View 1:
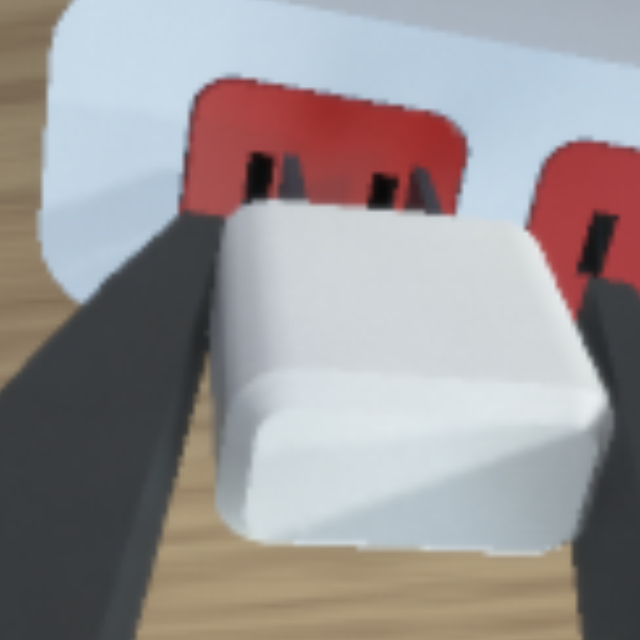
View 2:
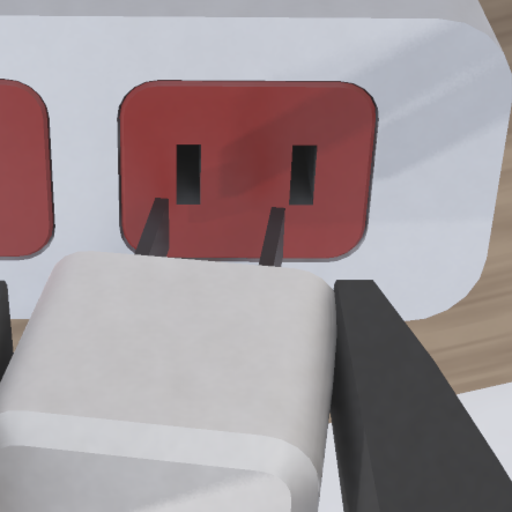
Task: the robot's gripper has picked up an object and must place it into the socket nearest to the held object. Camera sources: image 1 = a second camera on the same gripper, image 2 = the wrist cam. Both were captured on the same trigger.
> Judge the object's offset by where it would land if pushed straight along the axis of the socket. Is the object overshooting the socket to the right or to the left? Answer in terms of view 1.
right
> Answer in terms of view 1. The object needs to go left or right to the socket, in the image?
Left
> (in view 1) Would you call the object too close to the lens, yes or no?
Yes
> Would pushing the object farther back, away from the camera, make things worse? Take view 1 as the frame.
No
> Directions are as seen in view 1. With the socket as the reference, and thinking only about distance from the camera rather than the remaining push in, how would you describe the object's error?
Closer to the camera than the target
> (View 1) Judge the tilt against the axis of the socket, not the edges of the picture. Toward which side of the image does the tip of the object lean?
Left
